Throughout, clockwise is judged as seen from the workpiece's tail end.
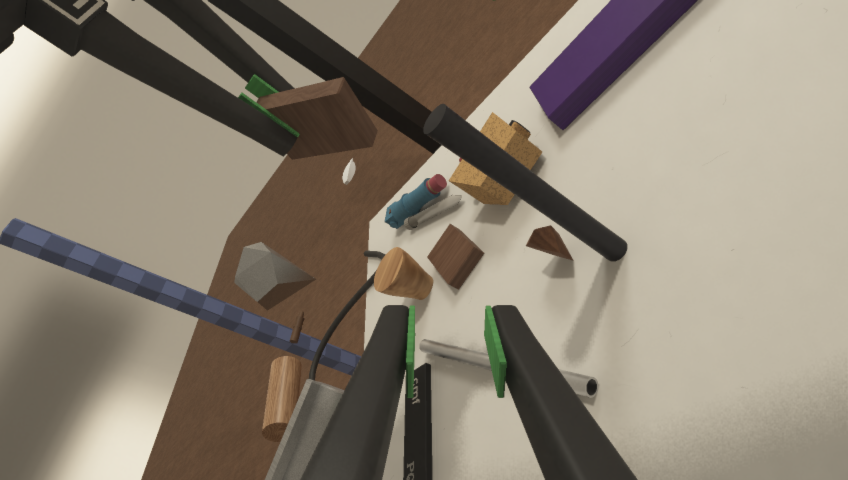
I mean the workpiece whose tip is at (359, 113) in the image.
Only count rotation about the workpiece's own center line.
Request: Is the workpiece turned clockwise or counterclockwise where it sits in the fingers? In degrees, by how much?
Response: 5 deg clockwise
